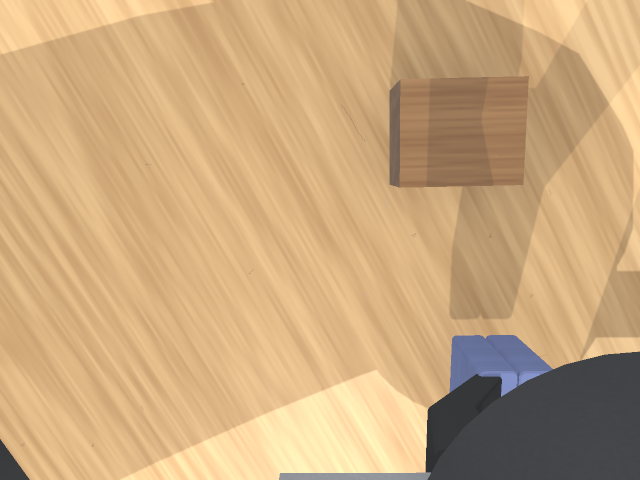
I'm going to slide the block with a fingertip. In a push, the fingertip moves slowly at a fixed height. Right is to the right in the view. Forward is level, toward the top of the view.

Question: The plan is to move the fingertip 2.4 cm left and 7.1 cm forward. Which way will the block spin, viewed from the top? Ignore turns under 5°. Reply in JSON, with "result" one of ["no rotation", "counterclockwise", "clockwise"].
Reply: {"result": "clockwise"}
